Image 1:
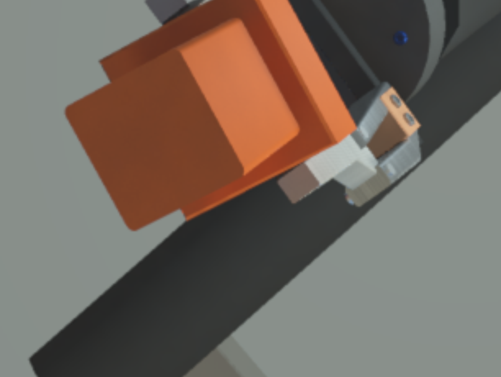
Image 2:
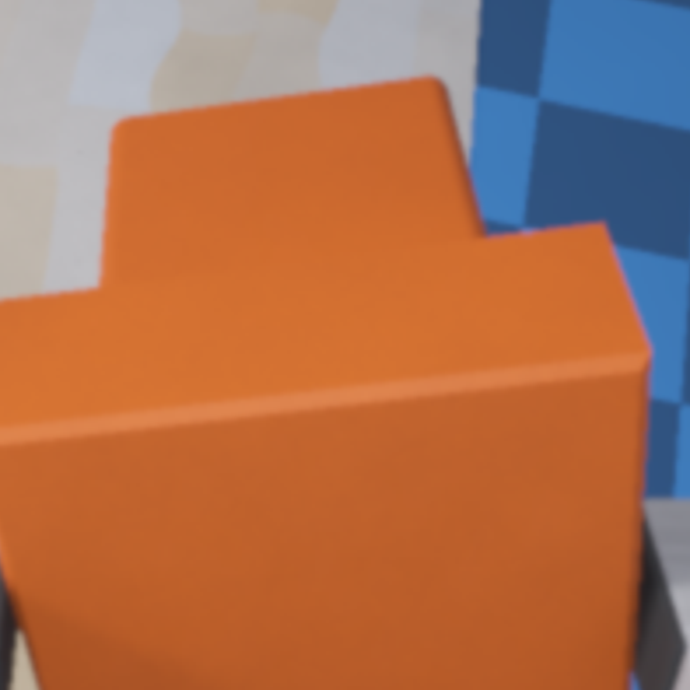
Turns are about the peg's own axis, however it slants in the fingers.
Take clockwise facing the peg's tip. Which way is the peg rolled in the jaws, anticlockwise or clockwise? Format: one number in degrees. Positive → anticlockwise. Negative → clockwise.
-8.3

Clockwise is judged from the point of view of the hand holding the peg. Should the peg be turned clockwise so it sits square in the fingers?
yes
